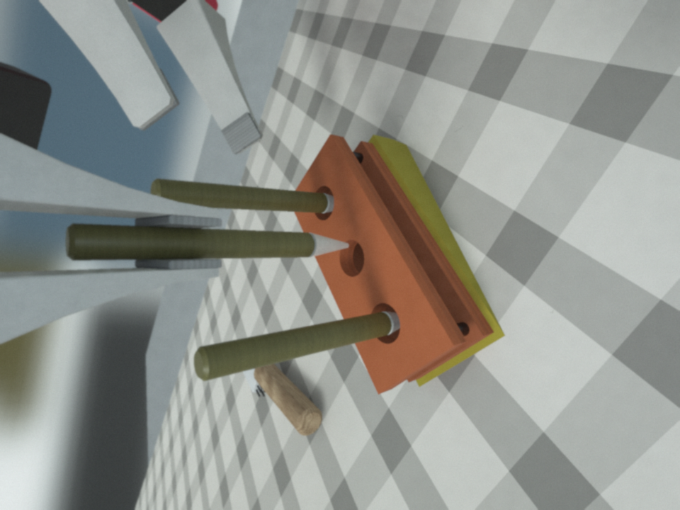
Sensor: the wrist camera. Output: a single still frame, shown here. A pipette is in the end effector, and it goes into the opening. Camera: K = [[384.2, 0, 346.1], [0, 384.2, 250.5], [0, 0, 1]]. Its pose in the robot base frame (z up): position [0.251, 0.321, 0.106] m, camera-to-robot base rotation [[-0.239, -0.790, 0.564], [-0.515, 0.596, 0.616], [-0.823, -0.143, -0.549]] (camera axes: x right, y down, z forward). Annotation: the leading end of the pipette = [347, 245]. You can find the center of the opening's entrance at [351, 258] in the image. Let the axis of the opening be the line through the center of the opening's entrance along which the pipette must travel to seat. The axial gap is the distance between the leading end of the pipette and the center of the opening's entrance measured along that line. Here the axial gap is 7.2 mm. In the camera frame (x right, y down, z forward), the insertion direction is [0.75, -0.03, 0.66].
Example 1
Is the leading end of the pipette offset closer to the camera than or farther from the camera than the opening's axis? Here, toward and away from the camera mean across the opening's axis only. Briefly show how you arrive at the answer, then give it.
Tip at [347, 245], opening at [351, 258]
Gap along the axis ≈ 7.2 mm
Pushed straight in, it lands at [361, 245]
Its miss has a component of 10.5 px closer to the camera
Scale that way ≈ 1.72 px/mm
Offset = 10.5 / 1.72 = 6.1 mm
So: Closer
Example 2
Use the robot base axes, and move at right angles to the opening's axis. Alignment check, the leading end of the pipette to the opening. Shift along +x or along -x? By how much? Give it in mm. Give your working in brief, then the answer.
Move down in the image ≈ 5.0 mm, along [-0.80, 0.57, -0.17]
Move farther from the camera ≈ 6.1 mm, along [0.56, 0.82, 0.12]
x: 5.0 × -0.8 + 6.1 × 0.56 = -0.6 mm
So: 0.6 mm -x
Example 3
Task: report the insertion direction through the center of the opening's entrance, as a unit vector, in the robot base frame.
[0.21, 0.00, -0.98]
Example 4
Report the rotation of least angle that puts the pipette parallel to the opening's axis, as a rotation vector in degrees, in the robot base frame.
[-1, -1, 0]
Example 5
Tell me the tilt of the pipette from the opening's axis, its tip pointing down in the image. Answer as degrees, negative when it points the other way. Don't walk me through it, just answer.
2
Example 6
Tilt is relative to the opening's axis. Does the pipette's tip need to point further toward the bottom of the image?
No
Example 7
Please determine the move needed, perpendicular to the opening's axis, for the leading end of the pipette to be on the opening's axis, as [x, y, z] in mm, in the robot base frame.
[-0.6, 7.8, -0.1]
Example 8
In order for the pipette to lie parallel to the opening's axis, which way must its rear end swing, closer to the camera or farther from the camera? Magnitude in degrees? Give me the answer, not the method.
0°
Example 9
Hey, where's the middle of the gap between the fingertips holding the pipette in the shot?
[203, 243]
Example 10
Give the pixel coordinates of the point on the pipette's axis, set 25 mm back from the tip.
[290, 244]
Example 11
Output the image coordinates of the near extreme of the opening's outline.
[364, 257]
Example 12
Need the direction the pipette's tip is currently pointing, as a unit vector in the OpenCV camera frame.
[0.75, 0.00, 0.66]
